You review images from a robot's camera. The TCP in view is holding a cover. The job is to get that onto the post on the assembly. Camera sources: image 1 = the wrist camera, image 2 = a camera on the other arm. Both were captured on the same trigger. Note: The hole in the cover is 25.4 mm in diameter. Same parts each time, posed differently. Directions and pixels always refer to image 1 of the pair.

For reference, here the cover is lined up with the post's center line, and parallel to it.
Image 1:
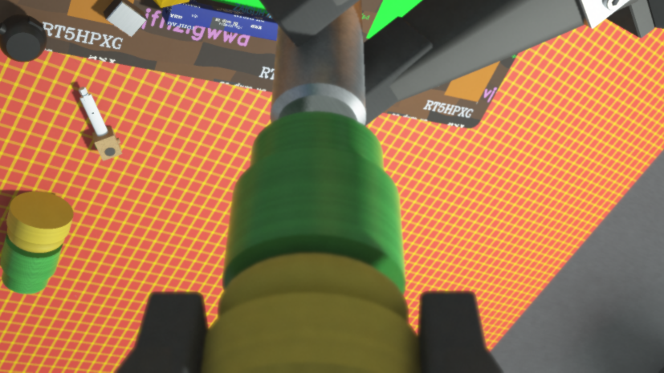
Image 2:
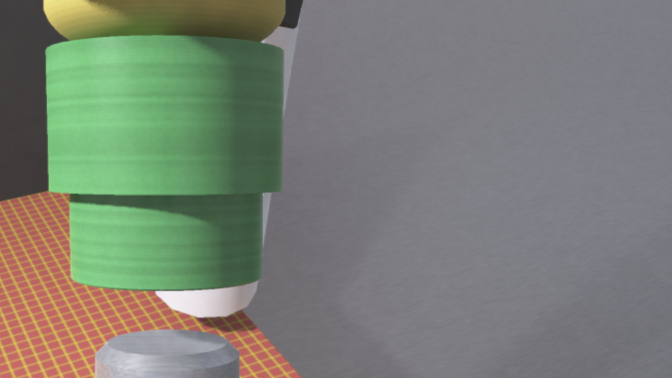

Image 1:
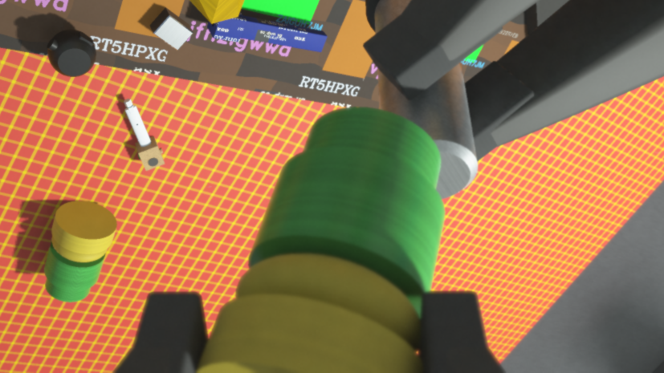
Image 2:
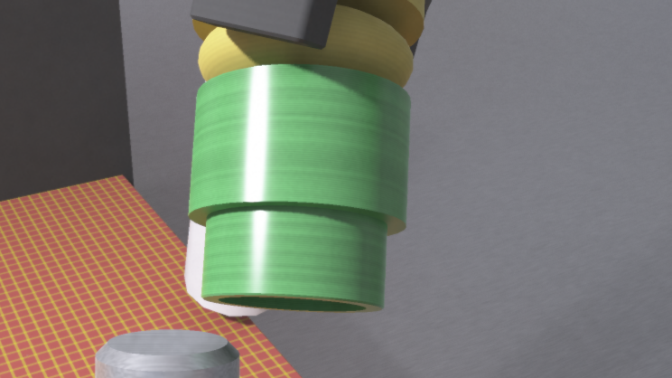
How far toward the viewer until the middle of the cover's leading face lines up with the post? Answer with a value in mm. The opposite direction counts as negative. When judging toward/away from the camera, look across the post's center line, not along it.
-17.5
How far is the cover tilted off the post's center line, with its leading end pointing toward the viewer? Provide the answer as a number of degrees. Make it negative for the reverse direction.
2
